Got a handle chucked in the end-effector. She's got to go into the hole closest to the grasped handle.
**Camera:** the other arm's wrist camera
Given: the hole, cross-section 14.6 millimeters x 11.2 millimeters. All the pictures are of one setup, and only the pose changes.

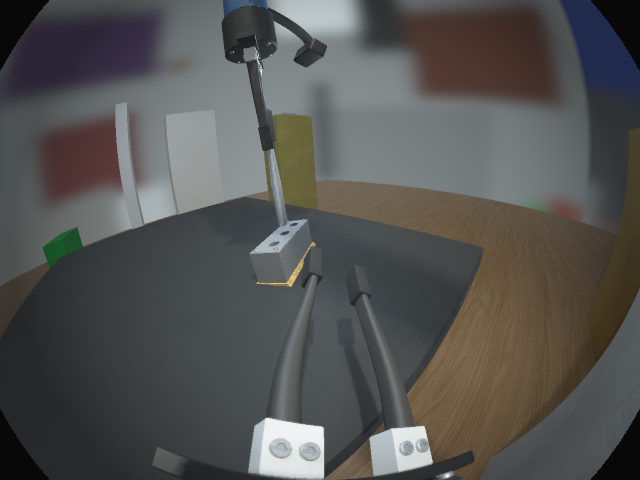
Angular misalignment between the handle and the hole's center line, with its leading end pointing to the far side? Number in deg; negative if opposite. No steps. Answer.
-3.3
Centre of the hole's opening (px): [284, 233]

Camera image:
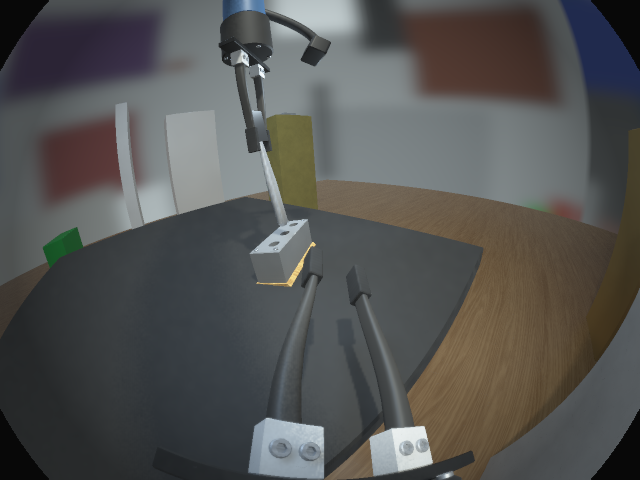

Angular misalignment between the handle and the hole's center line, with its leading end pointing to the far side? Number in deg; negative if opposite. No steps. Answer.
-2.3
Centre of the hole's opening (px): [284, 233]

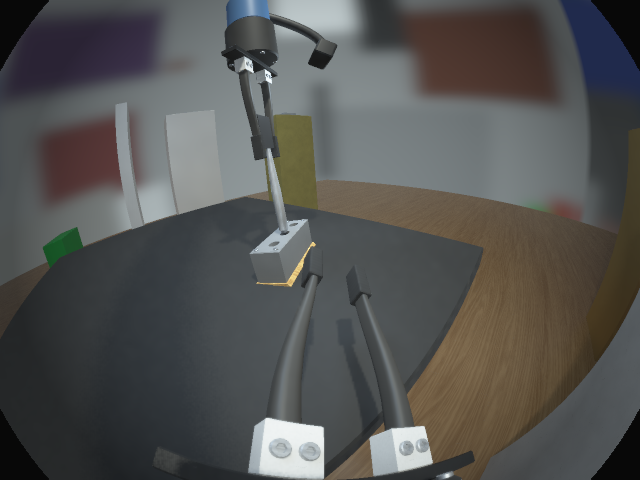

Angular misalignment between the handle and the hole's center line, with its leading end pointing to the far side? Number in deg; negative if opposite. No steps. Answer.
0.0
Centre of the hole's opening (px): [284, 233]

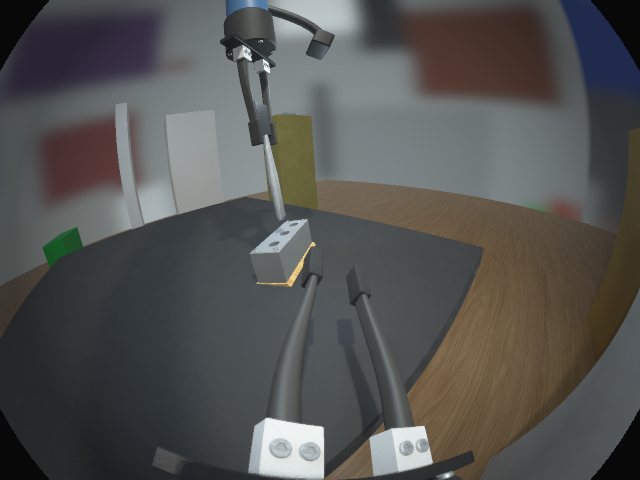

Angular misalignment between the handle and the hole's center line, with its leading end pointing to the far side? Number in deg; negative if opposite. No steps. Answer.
-0.1
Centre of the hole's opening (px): [284, 233]

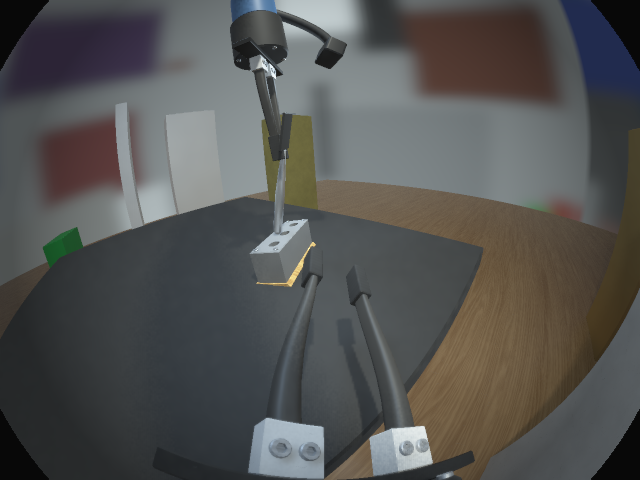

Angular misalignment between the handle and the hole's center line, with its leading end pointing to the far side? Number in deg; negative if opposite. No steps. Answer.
14.2
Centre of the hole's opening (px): [284, 233]

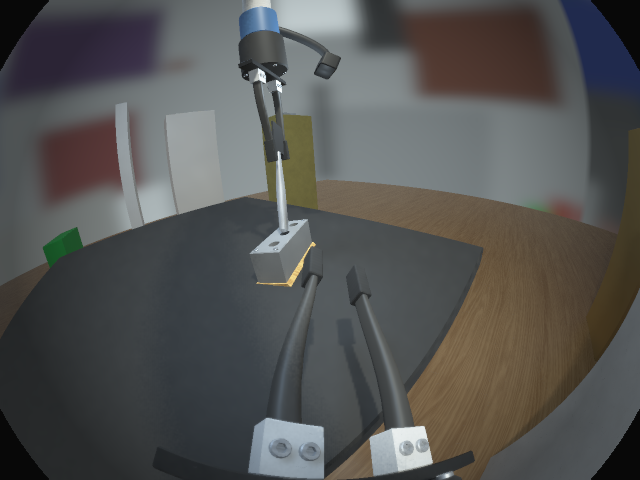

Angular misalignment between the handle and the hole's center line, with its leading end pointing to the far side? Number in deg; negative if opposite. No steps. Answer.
-16.0
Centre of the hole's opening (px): [284, 233]

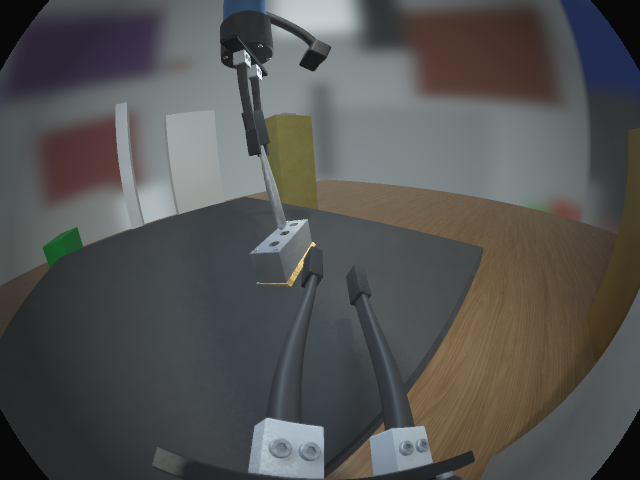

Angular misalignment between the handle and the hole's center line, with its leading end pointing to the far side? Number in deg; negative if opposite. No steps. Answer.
6.9
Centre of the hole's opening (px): [284, 233]

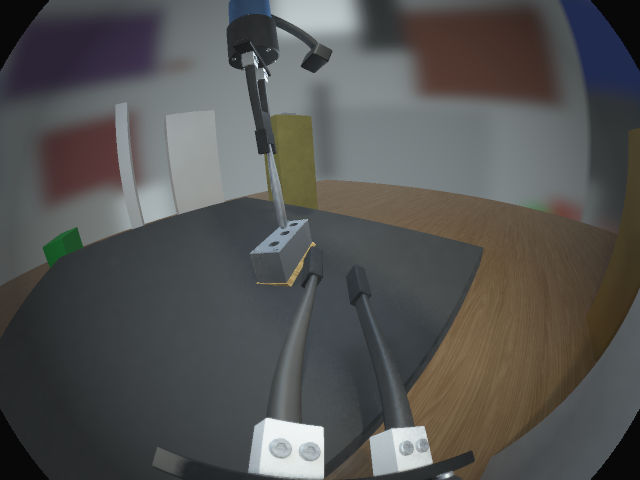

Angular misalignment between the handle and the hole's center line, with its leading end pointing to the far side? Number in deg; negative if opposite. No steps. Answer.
-0.4
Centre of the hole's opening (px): [284, 233]
